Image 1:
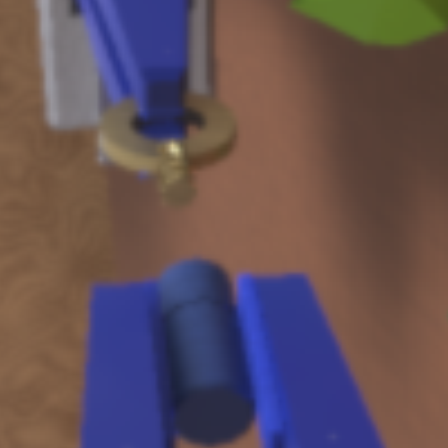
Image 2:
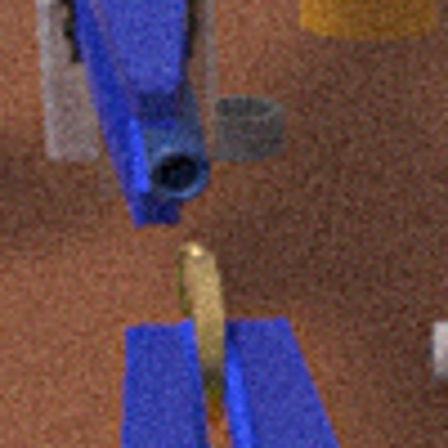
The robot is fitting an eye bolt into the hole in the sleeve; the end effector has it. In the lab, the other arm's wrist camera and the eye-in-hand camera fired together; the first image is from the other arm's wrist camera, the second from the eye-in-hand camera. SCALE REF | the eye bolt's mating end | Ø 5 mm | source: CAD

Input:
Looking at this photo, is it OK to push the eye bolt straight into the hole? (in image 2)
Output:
Yes. It's lined up and straight, so slide it straight in.
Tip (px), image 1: (178,193)
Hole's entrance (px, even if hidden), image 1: (193,288)
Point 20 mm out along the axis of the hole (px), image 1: (180,201)
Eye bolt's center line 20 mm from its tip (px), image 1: (166,122)
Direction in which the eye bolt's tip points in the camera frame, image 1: [-0.05, 0.54, -0.84]
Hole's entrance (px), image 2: (179,176)
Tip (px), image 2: (192,259)
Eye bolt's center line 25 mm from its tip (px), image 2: (210,378)
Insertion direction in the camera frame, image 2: [0.06, -0.51, 0.86]
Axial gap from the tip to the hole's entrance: 0.0219 m
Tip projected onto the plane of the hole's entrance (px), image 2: (179,176)
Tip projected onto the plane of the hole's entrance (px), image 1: (193,288)
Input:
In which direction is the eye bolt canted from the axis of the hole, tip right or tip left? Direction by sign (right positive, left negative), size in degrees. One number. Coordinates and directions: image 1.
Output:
0
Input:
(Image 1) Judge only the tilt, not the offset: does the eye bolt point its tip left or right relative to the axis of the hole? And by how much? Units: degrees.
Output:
0 degrees
